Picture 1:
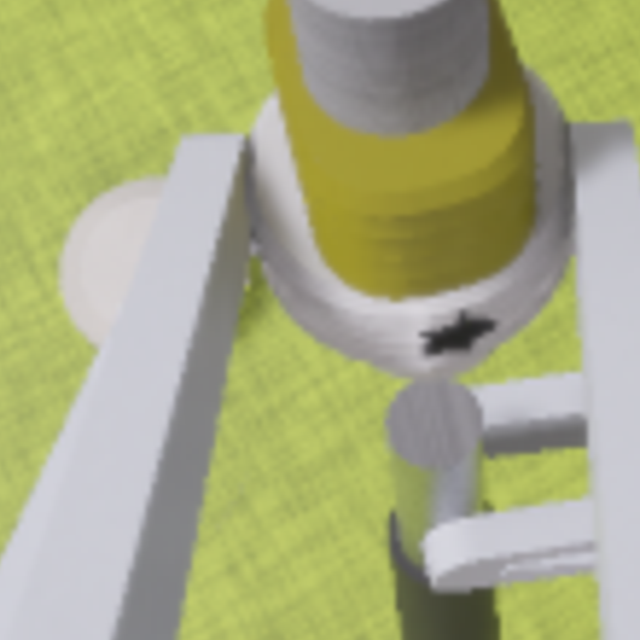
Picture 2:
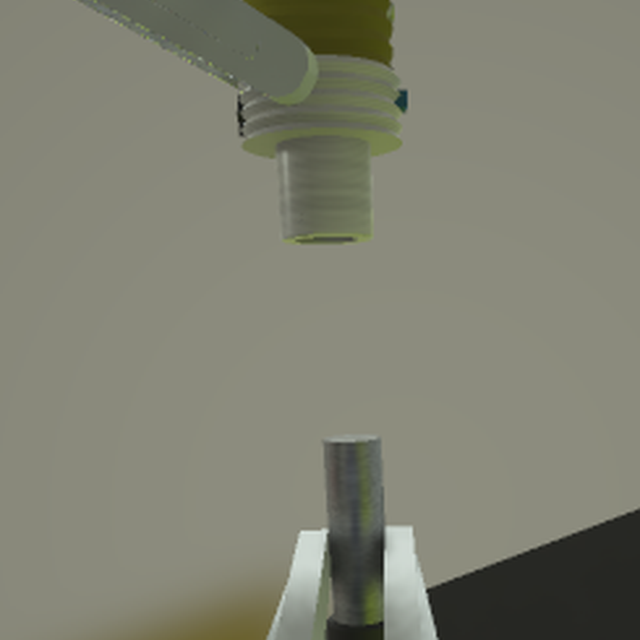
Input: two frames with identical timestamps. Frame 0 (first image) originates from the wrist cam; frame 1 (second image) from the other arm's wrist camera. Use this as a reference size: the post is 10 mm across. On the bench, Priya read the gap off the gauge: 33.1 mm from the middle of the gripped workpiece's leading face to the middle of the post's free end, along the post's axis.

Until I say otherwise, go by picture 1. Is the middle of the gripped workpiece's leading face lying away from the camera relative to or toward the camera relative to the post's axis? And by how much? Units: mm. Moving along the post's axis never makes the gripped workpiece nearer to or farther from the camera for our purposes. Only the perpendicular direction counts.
2 mm toward
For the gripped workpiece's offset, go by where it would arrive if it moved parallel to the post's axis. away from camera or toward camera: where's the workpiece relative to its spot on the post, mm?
toward camera, 2 mm
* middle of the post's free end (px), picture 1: (434, 422)
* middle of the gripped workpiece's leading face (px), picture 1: (427, 301)
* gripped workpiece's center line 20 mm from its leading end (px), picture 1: (413, 191)
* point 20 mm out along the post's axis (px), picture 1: (428, 339)
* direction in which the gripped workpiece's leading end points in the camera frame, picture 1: [-0.01, 0.54, 0.84]
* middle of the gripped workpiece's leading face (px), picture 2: (327, 240)
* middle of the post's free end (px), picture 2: (351, 438)
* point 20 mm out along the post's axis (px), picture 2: (345, 319)
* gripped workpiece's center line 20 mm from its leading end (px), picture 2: (321, 112)
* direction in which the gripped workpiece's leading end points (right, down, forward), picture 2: [0.03, 0.98, 0.17]
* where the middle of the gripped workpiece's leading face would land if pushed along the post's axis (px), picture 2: (338, 438)
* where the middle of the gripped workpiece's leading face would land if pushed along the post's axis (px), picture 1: (437, 443)
